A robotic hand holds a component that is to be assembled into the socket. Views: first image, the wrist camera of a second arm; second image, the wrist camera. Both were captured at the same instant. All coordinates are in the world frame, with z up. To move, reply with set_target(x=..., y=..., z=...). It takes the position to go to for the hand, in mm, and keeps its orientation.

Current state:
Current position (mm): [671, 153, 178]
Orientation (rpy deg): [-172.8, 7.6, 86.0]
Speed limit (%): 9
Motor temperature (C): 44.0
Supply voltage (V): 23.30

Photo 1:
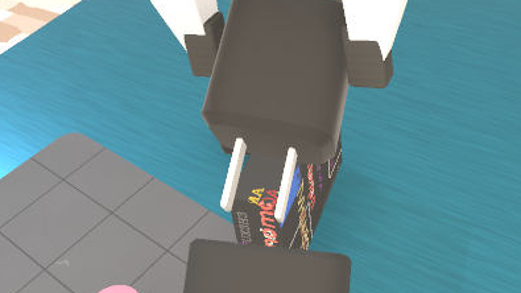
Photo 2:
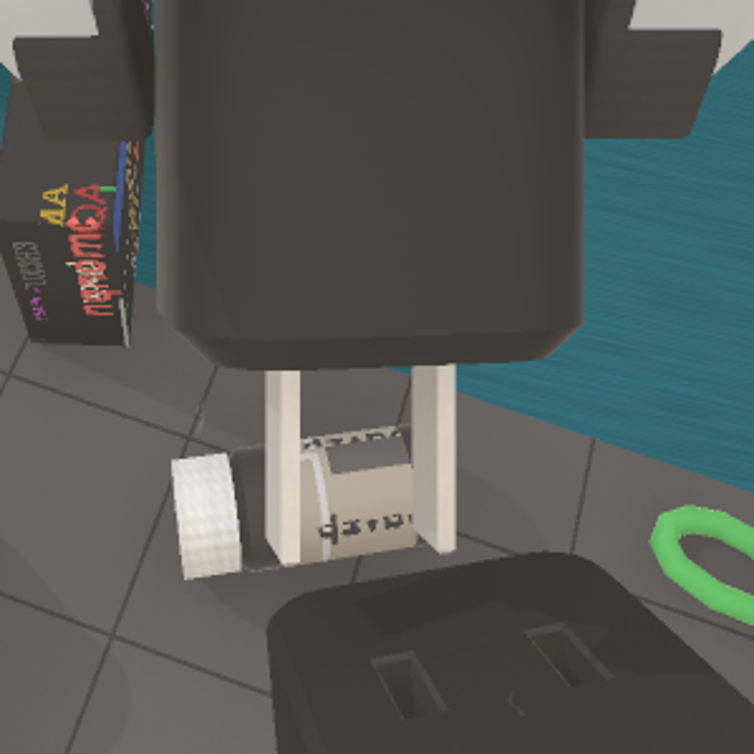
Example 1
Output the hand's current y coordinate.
153
